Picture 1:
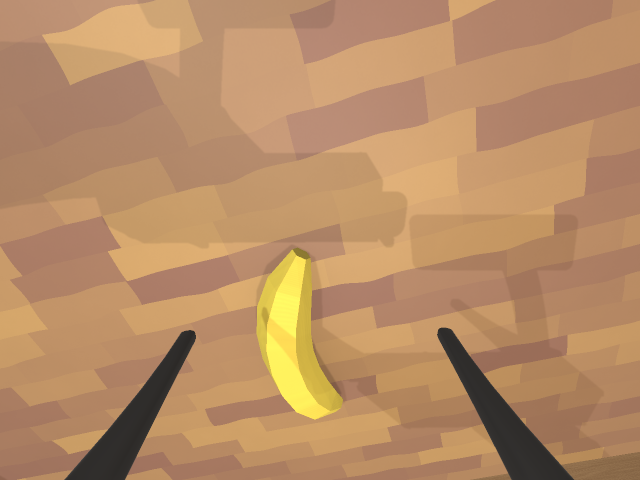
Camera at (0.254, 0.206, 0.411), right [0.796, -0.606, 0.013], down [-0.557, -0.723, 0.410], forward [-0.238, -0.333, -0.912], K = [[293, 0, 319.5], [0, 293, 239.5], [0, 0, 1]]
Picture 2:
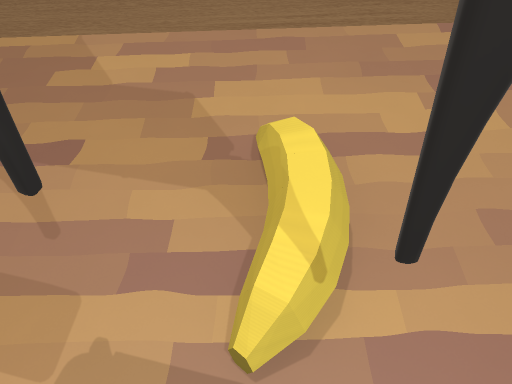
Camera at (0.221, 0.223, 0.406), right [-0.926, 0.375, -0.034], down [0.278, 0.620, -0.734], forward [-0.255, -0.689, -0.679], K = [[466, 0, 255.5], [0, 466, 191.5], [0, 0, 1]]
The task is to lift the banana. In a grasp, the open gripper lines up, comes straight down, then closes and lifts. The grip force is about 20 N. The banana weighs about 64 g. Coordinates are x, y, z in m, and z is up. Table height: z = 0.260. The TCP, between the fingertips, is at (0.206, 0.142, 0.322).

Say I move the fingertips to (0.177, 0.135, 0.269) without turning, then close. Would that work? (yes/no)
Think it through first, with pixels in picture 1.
Open fingertips: (203, 302) and (364, 300)
Their height above the table: 0.009 m
Way in: clear.
The fingers overlap it by 0.018 m from their tips.
Width at the pads: 0.030 m
Once gripped, the pads press on it head-on.
Weight: about 64 g
Center of mass: (295, 351), 0.035 m horizontally from the middle of where it's gripped
The pads can hold that.
Answer: yes

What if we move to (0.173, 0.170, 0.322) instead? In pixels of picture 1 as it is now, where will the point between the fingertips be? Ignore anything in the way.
(205, 330)

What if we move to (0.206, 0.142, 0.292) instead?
(316, 290)
